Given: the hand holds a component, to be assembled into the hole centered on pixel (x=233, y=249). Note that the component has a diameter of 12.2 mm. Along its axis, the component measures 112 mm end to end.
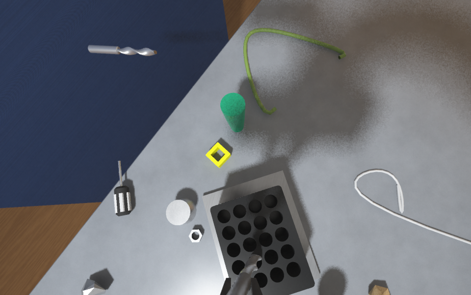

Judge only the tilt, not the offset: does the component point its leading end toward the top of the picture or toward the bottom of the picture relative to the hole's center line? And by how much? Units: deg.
1° up
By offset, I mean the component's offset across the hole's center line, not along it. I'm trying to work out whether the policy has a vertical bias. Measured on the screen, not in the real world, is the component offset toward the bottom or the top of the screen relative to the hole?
Bottom
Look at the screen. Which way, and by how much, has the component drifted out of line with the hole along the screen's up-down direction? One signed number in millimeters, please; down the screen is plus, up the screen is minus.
+6.7 mm
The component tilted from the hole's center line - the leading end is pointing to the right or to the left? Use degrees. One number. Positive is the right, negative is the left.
10
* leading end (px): [256, 257]
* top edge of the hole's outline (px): [233, 242]
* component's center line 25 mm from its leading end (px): [252, 264]
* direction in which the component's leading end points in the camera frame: [0.22, 0.17, 0.96]
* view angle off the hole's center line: 14°
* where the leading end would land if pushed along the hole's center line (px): [256, 256]
